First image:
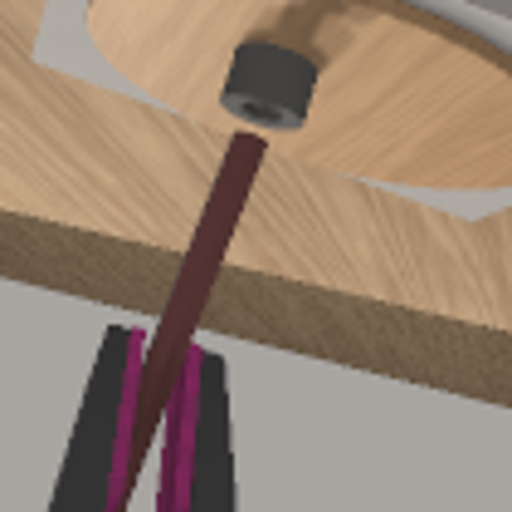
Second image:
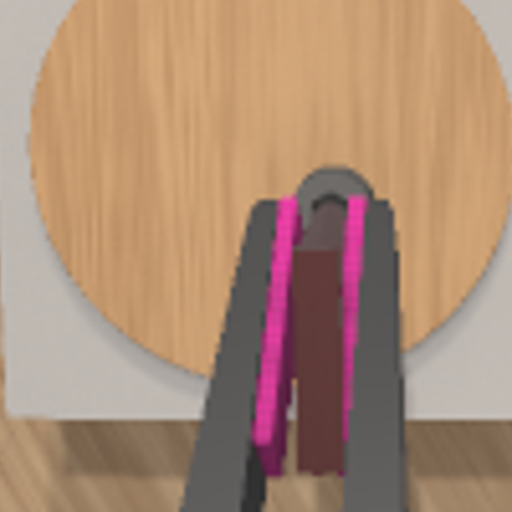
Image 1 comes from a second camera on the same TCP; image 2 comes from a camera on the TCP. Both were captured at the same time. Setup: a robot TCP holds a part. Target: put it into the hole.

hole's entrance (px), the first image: (261,113)
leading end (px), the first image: (251,136)
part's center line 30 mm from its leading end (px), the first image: (153,387)
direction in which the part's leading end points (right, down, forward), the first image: [0.36, -0.92, 0.14]
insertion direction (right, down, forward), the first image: [0.28, -0.93, 0.22]
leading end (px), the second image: (331,220)
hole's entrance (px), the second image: (330,215)
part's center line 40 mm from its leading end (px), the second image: (320,263)
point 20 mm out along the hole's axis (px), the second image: (314,250)
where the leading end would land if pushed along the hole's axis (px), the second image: (333,215)
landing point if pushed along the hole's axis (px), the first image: (258,112)
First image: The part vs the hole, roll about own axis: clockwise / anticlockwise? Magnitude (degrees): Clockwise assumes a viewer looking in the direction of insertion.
Can't tell exactly from this view: somewhere between 18° clockwise and 14° anticlockwise. A closer look or another angle would help.
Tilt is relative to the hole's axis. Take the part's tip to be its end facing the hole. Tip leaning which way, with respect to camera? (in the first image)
Toward the camera.
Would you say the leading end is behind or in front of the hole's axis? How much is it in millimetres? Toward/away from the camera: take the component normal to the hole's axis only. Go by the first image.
in front, 0.1 mm
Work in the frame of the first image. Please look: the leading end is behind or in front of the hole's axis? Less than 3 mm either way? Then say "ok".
ok
